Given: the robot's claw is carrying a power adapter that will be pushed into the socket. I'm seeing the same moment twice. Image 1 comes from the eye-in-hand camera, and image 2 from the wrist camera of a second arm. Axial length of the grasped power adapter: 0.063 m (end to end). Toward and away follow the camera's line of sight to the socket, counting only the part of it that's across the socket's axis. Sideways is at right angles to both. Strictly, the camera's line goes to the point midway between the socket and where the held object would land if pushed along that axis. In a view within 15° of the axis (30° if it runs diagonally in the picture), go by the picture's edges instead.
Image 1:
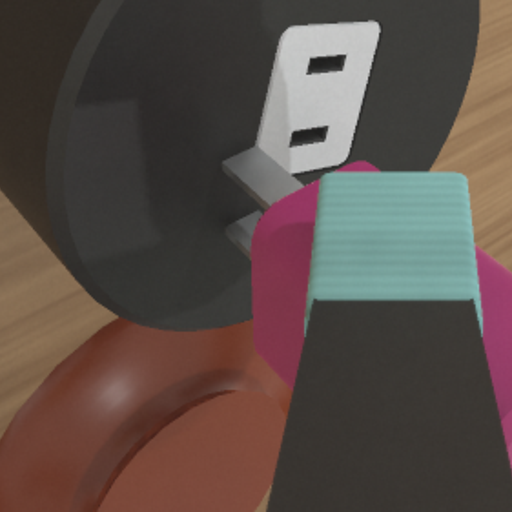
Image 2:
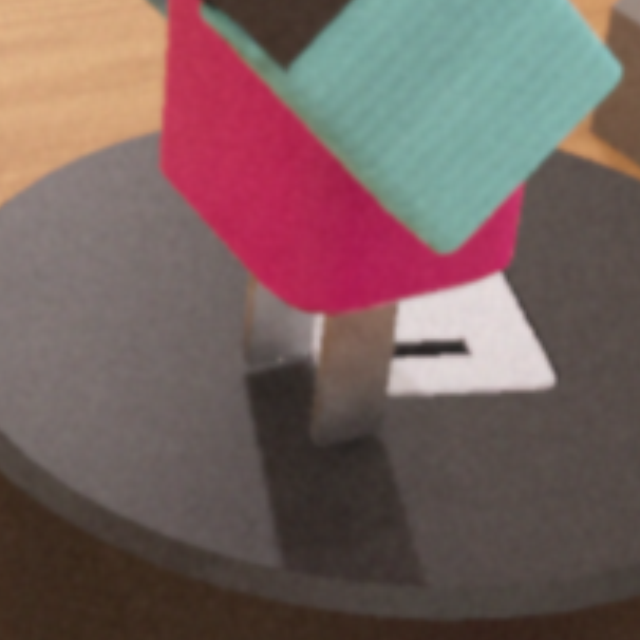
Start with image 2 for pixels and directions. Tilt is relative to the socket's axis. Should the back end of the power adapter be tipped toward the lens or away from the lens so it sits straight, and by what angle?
Away from the lens, 2°
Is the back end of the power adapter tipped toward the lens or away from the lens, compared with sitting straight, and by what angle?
Toward the lens, 2°
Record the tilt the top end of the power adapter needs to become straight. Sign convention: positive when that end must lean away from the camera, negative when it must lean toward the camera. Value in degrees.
2°
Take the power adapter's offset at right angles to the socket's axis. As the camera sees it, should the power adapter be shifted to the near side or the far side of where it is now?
the far side
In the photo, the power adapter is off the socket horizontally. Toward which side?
The left side
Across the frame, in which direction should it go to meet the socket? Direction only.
right
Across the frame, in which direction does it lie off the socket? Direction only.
left
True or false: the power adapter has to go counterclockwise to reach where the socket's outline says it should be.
False.
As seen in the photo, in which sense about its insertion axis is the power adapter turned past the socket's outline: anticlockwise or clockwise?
anticlockwise
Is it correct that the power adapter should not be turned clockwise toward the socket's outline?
No
